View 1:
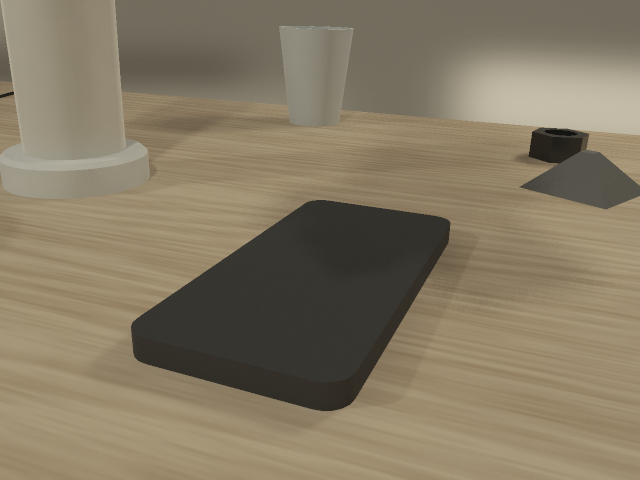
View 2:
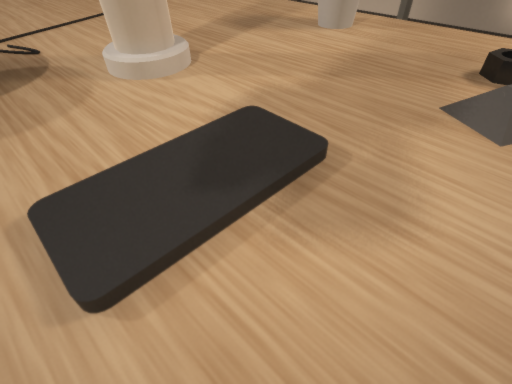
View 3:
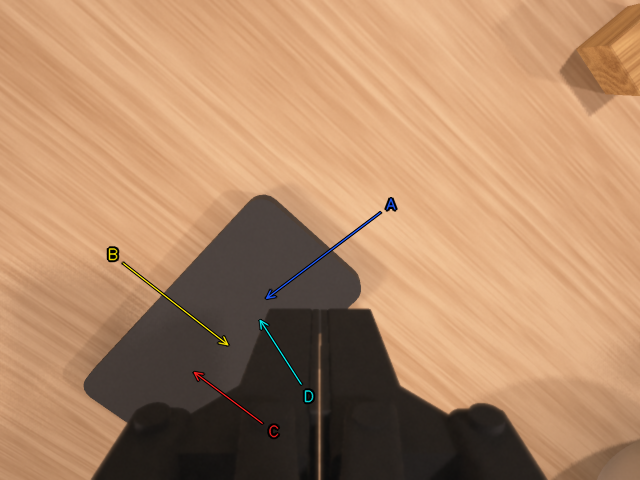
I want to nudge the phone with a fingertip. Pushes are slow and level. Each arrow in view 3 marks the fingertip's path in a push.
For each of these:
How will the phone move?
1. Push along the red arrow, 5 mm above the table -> It slides, and turns clockwise by about 25° (seen from above).
